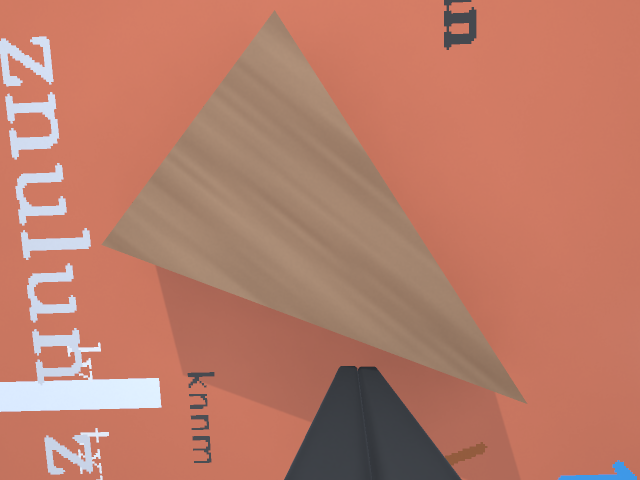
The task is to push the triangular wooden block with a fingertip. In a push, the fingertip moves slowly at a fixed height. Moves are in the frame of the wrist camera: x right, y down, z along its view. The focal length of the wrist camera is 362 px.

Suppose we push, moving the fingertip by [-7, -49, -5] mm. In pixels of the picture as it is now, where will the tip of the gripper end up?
[334, 201]

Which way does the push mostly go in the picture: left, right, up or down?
up

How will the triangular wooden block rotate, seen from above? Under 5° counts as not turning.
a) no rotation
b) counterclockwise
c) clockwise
b
